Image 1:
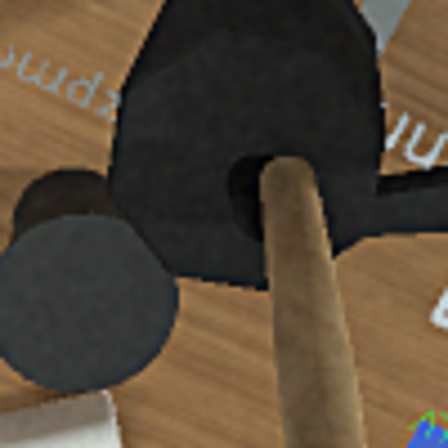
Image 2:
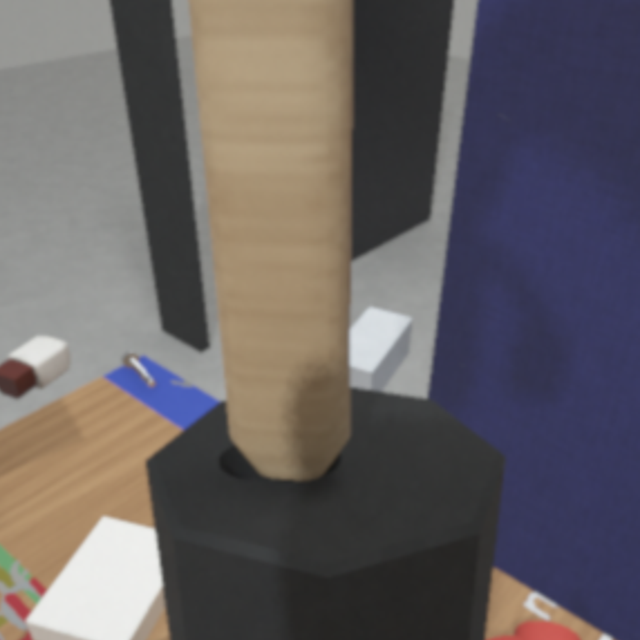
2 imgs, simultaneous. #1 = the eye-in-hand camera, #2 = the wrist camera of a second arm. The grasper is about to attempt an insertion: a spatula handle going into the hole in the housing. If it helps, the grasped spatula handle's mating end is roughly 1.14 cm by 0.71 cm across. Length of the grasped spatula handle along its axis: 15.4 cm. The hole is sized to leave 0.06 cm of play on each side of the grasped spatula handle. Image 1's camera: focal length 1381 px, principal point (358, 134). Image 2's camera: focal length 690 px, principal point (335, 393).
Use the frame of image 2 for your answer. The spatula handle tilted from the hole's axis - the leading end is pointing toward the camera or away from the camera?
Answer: Away
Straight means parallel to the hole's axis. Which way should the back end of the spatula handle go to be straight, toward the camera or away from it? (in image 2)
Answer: Away from the camera, by 4.9°.
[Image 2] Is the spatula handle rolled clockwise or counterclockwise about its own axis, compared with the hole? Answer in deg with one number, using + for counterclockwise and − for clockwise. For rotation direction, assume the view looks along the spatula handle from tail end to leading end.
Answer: -9.0
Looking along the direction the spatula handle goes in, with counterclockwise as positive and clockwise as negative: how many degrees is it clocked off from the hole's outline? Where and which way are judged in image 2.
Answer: -9.0°
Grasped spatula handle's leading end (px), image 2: (291, 465)
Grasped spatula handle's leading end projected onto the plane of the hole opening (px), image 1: (287, 183)
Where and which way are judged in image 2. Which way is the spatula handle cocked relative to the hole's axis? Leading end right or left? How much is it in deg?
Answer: Right, 0.5 degrees
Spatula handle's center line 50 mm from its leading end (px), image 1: (314, 365)
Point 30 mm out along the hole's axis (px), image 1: (248, 297)
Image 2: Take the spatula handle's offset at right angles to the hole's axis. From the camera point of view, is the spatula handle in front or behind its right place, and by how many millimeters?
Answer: In front, 3.9 mm
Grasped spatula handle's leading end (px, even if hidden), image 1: (287, 187)
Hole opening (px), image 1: (261, 198)
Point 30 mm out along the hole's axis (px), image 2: (267, 152)
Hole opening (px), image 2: (280, 458)
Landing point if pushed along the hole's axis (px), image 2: (291, 477)
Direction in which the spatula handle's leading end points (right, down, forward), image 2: [0.00, 0.87, 0.49]
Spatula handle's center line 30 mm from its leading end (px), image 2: (277, 143)
